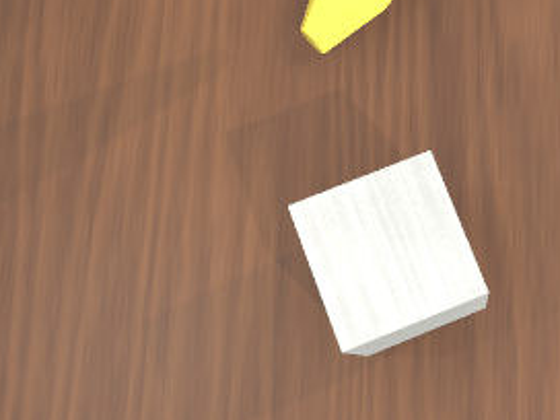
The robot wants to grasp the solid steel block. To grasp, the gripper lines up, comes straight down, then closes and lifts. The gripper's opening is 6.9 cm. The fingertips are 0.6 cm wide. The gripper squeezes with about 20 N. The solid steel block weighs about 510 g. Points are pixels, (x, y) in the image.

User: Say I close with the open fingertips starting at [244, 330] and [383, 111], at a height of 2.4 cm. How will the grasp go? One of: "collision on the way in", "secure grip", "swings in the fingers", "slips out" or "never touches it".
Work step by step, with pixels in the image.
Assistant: Way in: clear.
The fingers overlap it by 2.5 cm from their tips.
They meet a corner or a slope.
That's too steep for friction to hold.
Answer: slips out
